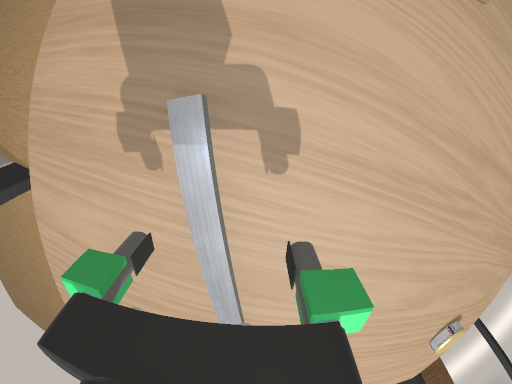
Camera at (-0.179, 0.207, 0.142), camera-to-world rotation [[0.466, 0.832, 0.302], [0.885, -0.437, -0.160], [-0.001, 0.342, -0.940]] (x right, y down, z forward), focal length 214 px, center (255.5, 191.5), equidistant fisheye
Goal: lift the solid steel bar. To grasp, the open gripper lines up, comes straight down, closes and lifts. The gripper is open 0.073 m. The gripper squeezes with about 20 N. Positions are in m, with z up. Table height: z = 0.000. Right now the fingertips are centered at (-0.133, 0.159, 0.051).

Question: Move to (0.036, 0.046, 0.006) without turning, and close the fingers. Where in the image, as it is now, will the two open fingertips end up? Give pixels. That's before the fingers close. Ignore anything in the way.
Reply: (195, 347) and (252, 351)

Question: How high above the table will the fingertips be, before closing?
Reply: 0.006 m

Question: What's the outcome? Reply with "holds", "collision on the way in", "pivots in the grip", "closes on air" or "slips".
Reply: pivots in the grip
